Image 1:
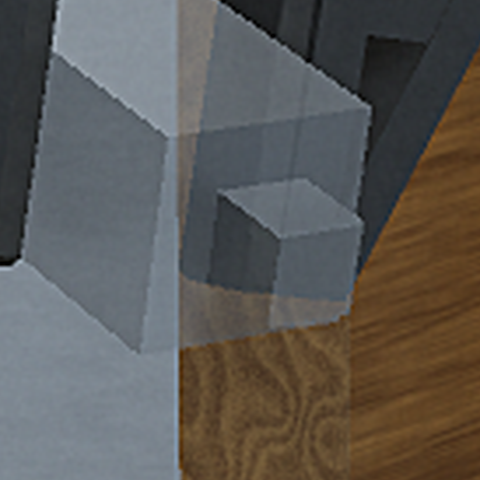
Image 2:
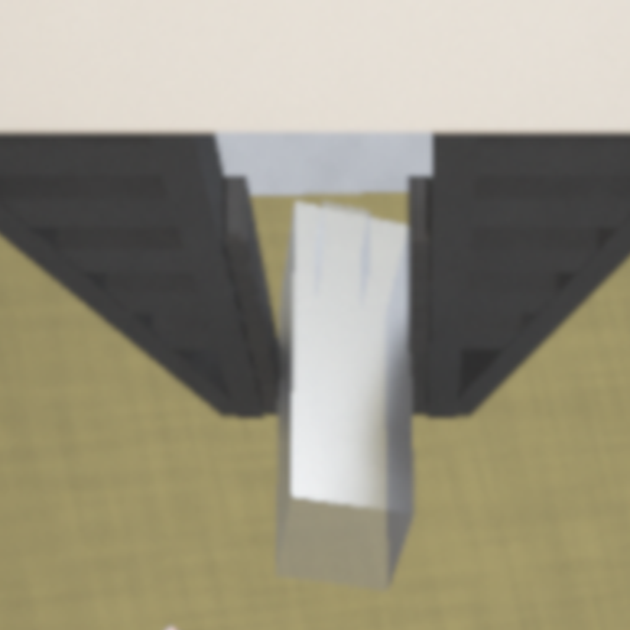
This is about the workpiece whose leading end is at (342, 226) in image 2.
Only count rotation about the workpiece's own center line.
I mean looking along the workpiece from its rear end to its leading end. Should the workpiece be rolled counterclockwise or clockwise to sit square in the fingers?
Counterclockwise
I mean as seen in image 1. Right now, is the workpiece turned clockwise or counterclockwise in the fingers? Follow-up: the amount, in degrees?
Counterclockwise, 14°
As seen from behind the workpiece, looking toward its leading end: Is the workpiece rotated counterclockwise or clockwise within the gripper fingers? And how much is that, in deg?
Clockwise, 14°
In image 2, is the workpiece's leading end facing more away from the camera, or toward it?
Away
